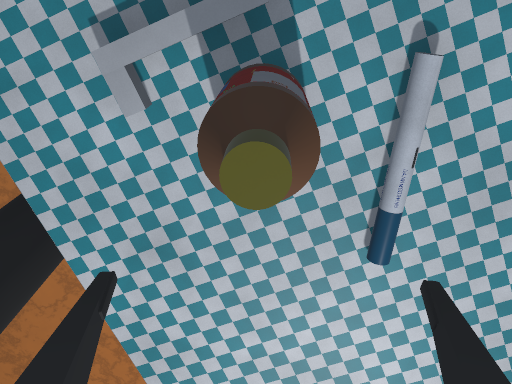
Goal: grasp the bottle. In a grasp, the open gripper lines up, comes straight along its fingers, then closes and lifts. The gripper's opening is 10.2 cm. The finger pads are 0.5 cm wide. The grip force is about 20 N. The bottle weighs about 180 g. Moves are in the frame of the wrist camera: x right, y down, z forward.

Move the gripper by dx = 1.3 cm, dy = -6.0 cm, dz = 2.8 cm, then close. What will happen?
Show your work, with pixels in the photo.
Open fingertips: (170, 113) and (427, 118)
Their height above the table: 10.6 cm
Way in: clear.
The fingers overlap it by 1.8 cm from their tips.
They only catch its edge, so the first finger pushes it aside.
Answer: A finger catches its edge, and pushes it aside.

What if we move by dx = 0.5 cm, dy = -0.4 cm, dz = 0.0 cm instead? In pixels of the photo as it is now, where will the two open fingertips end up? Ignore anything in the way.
(130, 264) and (435, 272)

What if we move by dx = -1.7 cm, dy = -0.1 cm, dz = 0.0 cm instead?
(66, 272) and (370, 281)

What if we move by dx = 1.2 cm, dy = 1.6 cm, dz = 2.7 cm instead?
(168, 301) and (425, 309)

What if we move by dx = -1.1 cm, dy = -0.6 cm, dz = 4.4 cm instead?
(123, 242) and (357, 248)

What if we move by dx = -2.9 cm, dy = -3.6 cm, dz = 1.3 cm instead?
(48, 171) and (327, 177)

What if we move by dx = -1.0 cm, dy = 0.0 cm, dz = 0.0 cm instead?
(87, 275) and (392, 283)

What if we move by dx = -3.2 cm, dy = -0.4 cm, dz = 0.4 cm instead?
(29, 261) and (324, 269)
